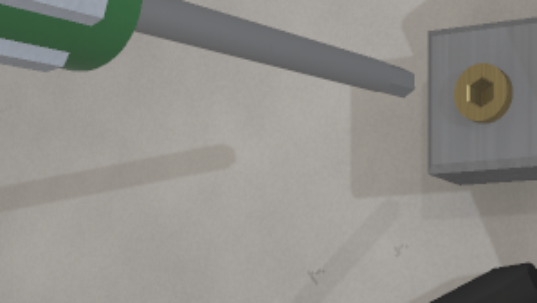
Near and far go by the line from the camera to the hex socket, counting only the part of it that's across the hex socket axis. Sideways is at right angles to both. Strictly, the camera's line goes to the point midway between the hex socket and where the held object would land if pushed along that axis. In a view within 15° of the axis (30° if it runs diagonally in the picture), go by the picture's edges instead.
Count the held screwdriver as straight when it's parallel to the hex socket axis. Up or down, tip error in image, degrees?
Up 5°

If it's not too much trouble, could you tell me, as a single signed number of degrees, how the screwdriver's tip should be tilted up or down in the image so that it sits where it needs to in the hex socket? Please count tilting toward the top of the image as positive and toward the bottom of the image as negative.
-5°

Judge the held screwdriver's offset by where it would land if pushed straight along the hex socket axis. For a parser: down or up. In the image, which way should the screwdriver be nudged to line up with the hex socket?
up

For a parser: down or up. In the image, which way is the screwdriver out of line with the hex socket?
down

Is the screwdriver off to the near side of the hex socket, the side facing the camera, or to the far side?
far

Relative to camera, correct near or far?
Near
